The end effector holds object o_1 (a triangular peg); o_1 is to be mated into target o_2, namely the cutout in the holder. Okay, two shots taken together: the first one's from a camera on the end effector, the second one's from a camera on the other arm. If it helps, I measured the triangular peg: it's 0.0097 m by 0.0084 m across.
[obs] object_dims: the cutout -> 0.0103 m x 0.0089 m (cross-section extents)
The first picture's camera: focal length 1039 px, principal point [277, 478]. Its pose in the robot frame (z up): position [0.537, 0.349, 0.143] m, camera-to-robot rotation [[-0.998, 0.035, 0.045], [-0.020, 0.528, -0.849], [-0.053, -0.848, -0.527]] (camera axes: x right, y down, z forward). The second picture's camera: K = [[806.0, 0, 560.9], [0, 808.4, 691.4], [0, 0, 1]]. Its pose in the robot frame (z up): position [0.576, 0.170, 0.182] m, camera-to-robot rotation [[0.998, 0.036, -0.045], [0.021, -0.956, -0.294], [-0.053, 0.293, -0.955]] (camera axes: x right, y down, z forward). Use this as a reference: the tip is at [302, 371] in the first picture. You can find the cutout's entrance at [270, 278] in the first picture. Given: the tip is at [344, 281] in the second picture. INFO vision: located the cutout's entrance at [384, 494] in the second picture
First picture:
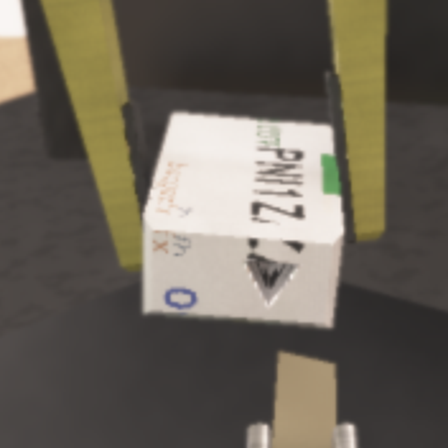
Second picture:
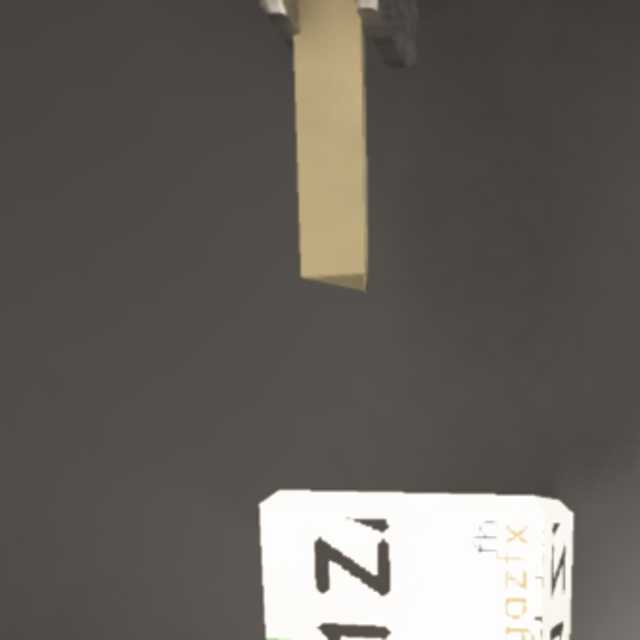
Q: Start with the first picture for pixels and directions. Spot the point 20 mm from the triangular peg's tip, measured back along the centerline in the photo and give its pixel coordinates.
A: [301, 436]
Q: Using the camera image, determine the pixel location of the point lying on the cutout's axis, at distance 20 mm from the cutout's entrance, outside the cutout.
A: [268, 330]
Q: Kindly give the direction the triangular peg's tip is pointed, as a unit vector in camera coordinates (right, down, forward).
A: [0.03, -0.58, 0.81]
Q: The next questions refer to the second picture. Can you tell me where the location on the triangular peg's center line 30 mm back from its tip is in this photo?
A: [339, 17]
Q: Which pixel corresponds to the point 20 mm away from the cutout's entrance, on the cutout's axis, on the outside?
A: [381, 336]
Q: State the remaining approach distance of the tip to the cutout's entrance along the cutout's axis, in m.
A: 0.0275 m
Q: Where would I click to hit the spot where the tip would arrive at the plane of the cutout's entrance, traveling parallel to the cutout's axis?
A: [350, 494]
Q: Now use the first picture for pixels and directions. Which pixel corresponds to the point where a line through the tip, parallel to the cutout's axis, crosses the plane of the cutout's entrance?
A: [302, 295]
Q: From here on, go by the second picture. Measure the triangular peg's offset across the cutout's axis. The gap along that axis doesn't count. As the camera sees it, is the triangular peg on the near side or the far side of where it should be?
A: the far side
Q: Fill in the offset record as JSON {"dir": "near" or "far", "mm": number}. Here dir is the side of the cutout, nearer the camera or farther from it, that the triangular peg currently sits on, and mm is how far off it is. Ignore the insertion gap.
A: {"dir": "far", "mm": 5.3}
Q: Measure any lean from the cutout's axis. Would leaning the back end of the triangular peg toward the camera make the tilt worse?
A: Yes
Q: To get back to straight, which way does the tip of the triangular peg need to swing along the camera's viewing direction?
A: Toward the camera
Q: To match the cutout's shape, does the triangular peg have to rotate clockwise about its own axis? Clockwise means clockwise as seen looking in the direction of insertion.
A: no
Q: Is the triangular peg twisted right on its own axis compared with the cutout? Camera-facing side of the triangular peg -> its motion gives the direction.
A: no
